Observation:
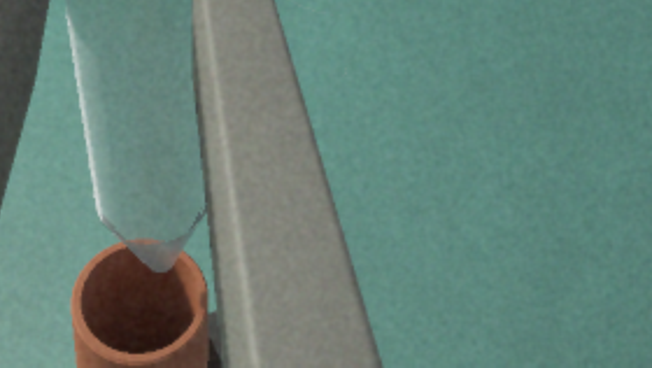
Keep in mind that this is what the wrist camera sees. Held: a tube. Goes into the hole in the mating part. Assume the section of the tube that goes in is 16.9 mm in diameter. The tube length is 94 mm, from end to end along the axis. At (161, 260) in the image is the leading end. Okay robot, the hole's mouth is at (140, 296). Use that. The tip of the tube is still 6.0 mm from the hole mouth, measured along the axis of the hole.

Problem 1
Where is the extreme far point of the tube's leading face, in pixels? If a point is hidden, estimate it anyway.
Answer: (160, 248)
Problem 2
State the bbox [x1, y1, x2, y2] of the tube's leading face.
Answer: [147, 248, 174, 272]
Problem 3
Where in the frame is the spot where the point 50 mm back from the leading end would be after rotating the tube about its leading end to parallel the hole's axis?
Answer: (155, 13)
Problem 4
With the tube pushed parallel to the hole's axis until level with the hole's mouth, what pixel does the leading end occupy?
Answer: (161, 284)
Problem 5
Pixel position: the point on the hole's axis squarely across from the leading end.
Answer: (139, 272)
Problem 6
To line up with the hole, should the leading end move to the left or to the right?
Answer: Left
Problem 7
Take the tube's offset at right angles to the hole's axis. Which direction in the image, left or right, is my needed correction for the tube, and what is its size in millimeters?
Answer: Left, 3.4 mm
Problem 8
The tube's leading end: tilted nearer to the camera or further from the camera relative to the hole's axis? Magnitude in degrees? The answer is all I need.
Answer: Nearer, 1°
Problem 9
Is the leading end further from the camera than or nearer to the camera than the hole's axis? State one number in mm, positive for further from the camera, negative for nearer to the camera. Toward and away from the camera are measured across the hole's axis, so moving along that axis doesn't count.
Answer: +1.8
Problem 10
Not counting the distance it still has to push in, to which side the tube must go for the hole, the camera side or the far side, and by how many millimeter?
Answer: To the camera side, 1.8 mm.
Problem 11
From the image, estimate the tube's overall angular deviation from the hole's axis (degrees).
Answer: 3°
